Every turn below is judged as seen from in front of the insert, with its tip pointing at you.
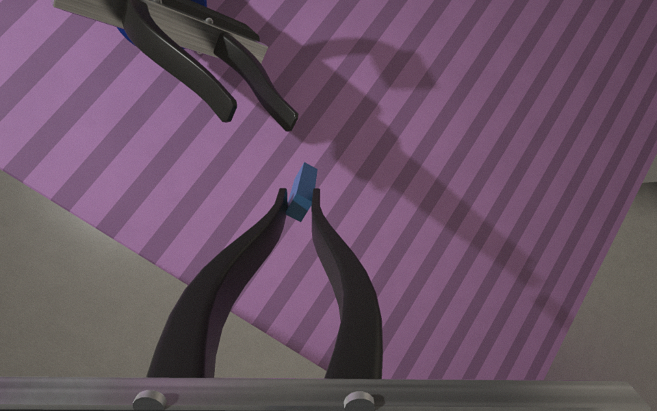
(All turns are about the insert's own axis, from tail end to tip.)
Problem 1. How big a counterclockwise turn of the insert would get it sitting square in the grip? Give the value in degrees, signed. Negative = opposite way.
-29
